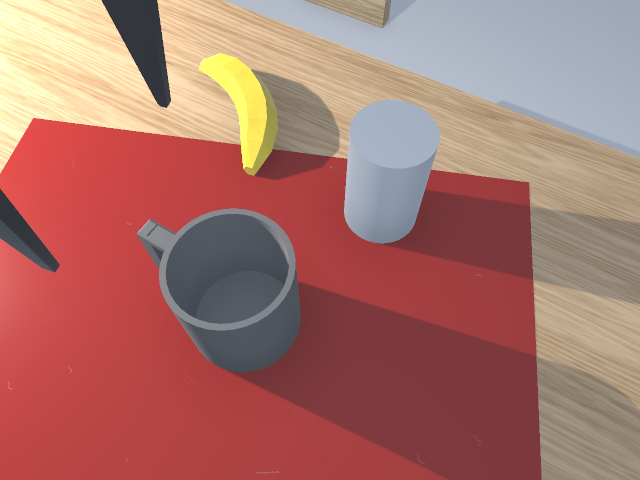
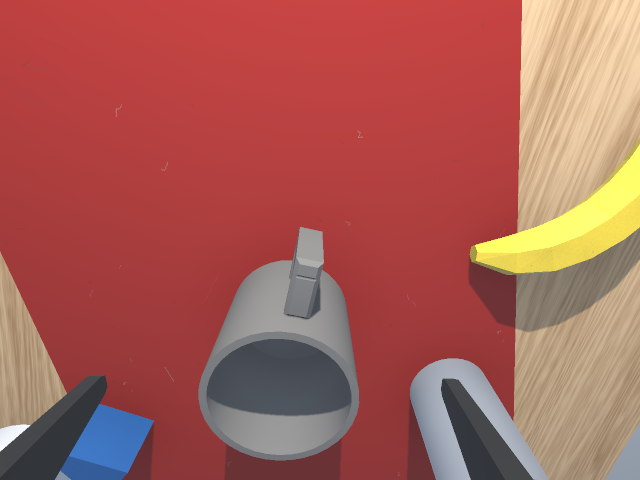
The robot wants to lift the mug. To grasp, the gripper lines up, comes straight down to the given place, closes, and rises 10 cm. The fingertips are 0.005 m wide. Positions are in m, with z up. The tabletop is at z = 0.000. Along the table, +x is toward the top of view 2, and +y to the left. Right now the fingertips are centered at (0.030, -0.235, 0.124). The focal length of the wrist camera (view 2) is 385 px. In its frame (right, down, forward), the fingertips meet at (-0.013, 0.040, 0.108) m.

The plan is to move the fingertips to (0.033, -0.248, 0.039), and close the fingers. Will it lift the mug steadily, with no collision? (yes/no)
yes

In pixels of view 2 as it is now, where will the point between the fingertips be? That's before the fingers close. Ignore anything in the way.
(319, 257)

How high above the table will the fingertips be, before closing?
0.039 m
